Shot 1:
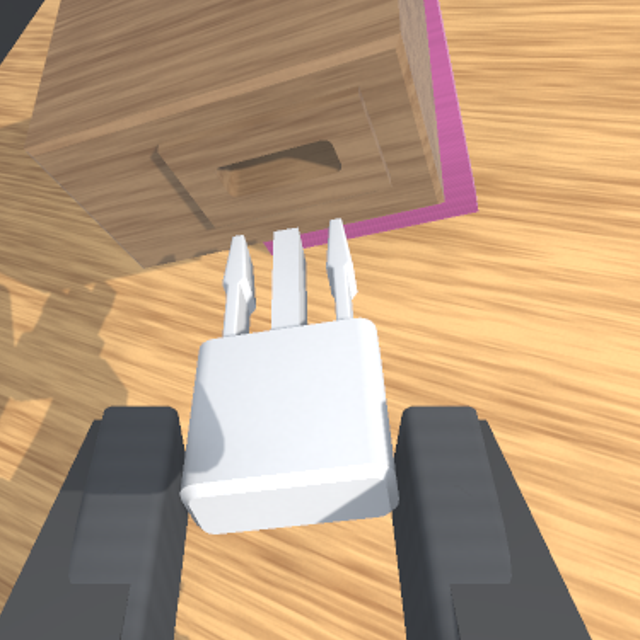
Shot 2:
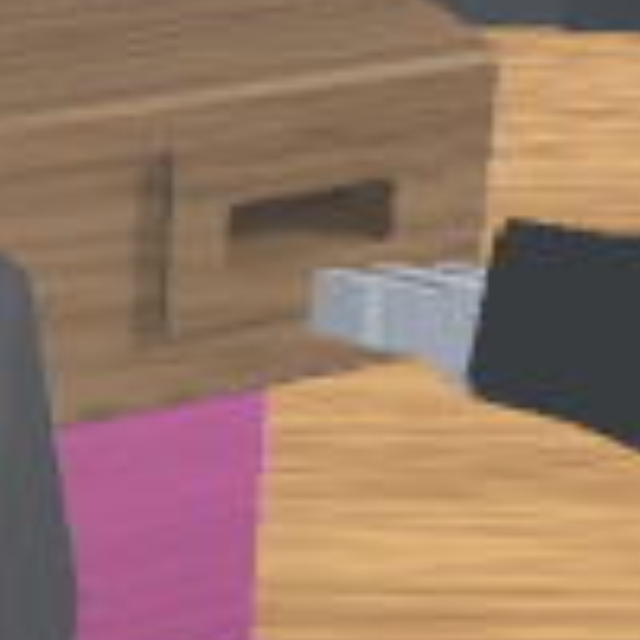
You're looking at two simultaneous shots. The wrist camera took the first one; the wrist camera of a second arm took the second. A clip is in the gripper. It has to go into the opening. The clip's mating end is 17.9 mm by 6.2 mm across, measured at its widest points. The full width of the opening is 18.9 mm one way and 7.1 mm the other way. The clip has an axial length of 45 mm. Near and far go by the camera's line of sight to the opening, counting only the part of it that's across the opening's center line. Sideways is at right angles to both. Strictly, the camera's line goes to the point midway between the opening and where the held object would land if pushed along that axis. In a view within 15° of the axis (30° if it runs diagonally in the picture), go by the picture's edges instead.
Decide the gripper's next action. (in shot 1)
Swing the clip's tail end 18 degrees to the far side, pivoting on its tip. Roll it 9 degrees counterclockwise, as seen from its tail end. Move the clip 2.1 mm left and 2.1 mm to the near side. Then slide it straight in.
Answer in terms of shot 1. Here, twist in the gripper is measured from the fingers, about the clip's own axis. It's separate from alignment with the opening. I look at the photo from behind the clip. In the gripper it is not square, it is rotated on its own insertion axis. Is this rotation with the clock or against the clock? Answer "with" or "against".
against
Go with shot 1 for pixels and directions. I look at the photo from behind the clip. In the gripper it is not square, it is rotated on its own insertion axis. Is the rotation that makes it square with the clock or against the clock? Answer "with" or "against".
with
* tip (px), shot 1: (290, 244)
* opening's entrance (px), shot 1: (277, 170)
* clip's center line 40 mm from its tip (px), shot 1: (290, 467)
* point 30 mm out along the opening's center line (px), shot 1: (272, 343)
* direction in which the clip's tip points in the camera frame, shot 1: [0.00, -0.72, 0.69]
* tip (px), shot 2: (380, 297)
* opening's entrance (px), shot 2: (311, 222)
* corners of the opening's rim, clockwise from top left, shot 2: (227, 204), (396, 176), (391, 240), (224, 270)
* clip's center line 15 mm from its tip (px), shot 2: (476, 317)
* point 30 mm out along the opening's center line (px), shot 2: (465, 353)
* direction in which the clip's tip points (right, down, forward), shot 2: [-0.60, -0.07, 0.79]
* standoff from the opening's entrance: 12.4 mm
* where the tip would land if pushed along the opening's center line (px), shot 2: (320, 246)
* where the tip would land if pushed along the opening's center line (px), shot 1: (291, 179)
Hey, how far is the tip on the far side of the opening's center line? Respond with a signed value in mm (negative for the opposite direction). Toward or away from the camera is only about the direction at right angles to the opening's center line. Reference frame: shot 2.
+2.8
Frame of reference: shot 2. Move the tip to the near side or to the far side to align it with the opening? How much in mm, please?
near side, 2.8 mm
